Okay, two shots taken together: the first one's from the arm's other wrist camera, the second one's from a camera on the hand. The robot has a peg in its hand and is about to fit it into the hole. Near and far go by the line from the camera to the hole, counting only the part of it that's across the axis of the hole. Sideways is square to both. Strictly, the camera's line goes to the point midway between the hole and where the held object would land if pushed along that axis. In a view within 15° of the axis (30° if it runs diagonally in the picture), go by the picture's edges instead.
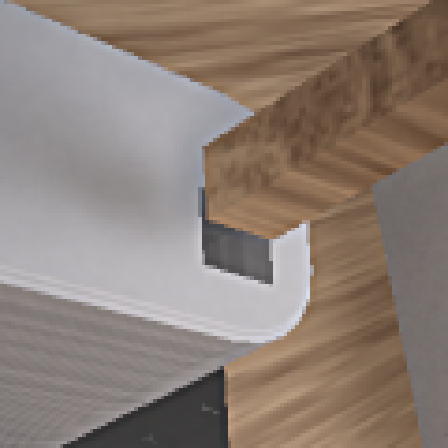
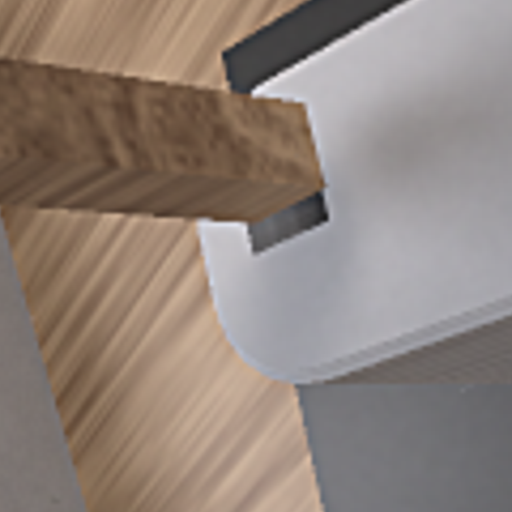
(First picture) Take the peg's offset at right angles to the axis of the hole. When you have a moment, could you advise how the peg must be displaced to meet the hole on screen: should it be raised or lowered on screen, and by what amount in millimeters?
Lowered, 3.6 mm
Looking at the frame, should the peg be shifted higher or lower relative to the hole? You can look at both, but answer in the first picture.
Lower
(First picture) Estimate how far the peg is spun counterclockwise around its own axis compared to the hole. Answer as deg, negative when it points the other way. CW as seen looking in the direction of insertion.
1
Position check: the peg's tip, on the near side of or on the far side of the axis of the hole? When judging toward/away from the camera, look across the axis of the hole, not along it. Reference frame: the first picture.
Near side
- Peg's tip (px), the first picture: (236, 195)
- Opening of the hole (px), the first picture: (236, 236)
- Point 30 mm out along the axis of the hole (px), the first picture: (442, 120)
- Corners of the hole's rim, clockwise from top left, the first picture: (199, 186), (267, 210), (273, 285), (203, 264)
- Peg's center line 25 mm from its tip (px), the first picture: (415, 88)
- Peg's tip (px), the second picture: (281, 164)
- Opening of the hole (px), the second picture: (280, 193)
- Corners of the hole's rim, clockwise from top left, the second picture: (234, 168), (308, 129), (329, 220), (253, 255)
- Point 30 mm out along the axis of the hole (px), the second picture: (57, 169)
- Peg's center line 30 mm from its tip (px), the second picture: (43, 138)
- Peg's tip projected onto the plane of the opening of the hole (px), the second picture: (328, 170)
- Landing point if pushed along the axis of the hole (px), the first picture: (192, 221)
